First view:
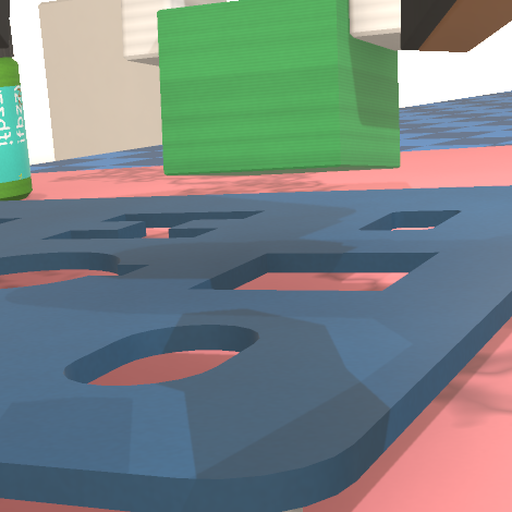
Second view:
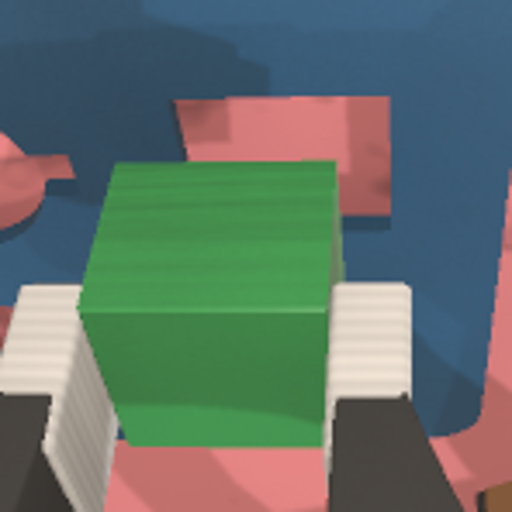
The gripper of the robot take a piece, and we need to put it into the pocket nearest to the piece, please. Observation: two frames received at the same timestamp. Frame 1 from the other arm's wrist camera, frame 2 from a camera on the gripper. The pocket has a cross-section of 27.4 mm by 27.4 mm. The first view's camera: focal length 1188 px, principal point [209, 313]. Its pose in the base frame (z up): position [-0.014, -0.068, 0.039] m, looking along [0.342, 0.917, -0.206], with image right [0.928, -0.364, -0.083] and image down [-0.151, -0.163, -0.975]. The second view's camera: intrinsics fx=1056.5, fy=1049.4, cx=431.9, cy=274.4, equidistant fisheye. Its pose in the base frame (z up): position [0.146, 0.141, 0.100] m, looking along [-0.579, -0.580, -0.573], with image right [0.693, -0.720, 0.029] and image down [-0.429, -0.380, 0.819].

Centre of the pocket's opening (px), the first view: [317, 270]
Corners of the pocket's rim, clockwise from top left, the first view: [187, 289], [266, 253], [439, 252], [381, 290]
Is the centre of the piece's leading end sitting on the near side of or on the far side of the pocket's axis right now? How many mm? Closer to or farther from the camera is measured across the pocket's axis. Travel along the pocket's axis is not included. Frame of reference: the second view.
Near side, 2 mm
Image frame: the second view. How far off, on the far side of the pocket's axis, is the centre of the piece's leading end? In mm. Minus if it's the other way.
-2
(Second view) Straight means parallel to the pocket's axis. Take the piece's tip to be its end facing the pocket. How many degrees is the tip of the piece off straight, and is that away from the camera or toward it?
7°, away from the camera
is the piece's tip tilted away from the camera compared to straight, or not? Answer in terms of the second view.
yes
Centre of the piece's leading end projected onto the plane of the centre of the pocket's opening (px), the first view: [292, 266]
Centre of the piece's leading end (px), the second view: [237, 237]
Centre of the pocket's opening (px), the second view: [286, 169]
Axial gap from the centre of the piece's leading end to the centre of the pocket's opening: 14 mm
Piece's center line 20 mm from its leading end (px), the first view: [281, 28]
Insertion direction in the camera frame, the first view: [0.08, 0.98, 0.21]
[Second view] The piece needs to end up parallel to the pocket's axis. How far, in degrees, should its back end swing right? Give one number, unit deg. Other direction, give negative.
+2
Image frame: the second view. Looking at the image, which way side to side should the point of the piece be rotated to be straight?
Left
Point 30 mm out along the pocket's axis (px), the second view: [273, 366]
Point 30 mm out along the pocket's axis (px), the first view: [303, 52]
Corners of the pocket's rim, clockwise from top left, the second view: [167, 100], [389, 95], [391, 230], [200, 233]
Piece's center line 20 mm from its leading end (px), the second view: [218, 368]
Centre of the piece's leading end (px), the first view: [286, 171]
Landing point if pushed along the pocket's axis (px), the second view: [245, 154]
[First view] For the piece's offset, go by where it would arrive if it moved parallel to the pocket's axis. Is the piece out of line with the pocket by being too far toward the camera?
No
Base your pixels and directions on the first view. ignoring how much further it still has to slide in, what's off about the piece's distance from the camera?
it's too far
